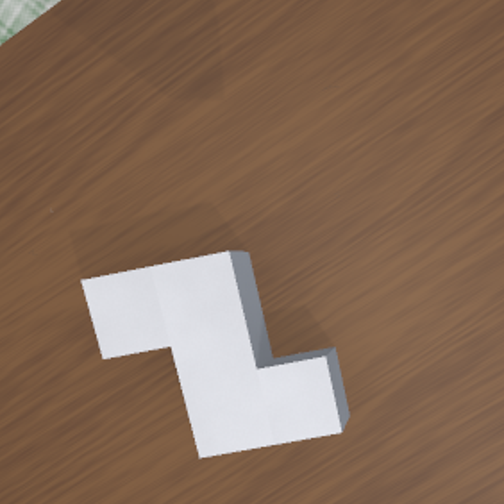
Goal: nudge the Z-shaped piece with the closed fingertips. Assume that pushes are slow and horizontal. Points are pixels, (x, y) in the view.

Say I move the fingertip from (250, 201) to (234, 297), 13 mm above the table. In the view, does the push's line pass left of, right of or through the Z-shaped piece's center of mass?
Through it

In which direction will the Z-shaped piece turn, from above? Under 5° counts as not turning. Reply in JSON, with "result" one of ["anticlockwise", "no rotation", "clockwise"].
{"result": "no rotation"}
